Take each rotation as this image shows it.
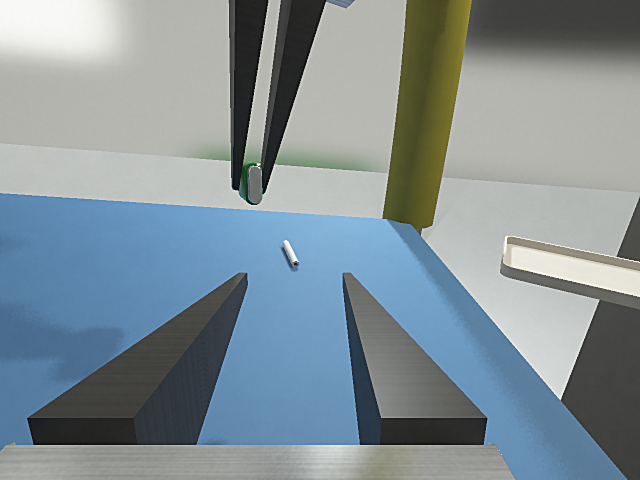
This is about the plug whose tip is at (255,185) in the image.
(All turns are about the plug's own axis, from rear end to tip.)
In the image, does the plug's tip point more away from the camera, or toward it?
toward
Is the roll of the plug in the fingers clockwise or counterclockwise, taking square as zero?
counterclockwise
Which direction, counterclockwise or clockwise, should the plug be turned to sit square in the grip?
clockwise
